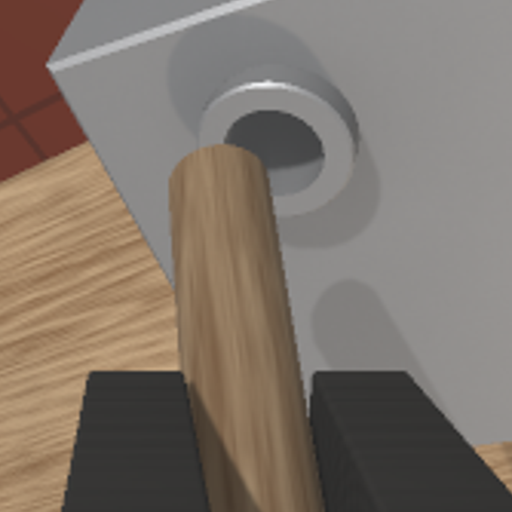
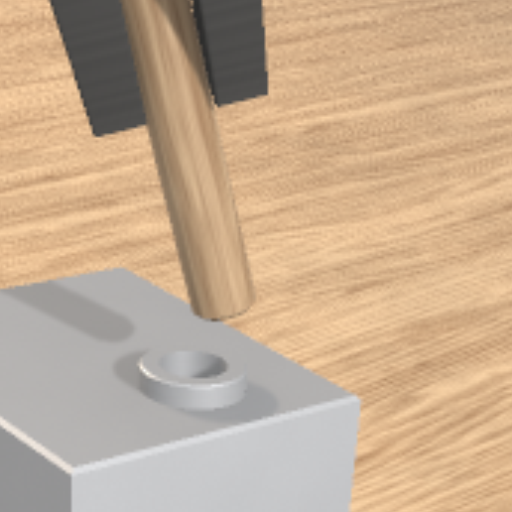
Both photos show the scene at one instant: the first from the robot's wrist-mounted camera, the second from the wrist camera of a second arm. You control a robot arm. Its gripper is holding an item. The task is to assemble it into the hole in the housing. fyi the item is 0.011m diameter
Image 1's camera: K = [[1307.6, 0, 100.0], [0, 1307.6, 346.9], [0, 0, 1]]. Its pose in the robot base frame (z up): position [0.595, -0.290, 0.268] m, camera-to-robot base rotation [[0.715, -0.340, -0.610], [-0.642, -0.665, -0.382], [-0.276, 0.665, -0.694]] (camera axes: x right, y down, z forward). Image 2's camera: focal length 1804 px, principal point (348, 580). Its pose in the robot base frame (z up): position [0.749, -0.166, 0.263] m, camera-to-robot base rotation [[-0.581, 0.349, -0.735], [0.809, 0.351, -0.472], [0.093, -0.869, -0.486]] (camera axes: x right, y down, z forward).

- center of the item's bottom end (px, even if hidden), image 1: (218, 182)
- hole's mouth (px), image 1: (273, 153)
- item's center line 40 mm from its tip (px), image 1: (249, 450)
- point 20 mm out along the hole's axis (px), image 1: (238, 261)
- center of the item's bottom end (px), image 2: (225, 308)
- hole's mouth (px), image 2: (193, 364)
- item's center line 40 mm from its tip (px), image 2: (170, 75)
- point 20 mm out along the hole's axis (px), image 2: (199, 251)
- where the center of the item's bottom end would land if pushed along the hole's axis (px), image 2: (221, 371)
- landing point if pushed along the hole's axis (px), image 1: (239, 124)
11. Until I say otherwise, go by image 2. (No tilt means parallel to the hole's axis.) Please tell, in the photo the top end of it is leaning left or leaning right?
left
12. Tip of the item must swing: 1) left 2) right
1
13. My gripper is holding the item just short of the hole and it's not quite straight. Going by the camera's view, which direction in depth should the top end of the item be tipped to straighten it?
Away from the camera
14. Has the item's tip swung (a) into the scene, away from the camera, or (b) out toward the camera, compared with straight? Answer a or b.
a
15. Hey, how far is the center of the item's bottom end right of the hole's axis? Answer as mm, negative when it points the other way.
+4.7
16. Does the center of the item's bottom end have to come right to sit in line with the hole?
no
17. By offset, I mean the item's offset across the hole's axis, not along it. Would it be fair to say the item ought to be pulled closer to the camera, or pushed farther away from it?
pushed
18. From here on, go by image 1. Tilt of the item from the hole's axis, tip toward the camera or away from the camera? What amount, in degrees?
away, 5 degrees
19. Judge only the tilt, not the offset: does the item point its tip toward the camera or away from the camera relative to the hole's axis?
away
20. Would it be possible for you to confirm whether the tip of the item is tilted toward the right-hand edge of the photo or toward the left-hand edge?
It is tilted toward the left-hand edge.
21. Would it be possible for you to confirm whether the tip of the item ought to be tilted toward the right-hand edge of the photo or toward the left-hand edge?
It ought to be tilted toward the right-hand edge.
